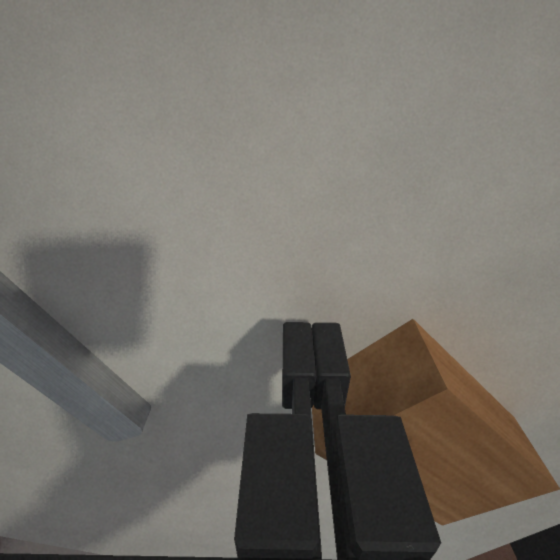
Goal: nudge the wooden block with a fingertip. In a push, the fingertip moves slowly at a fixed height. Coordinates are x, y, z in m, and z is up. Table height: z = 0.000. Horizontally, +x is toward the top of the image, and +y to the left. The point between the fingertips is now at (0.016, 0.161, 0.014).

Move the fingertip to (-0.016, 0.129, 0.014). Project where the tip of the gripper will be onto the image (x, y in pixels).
(387, 400)

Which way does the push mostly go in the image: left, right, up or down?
right

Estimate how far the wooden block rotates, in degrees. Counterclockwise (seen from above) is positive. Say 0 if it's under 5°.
0

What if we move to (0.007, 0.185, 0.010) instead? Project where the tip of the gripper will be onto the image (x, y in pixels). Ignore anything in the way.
(244, 350)
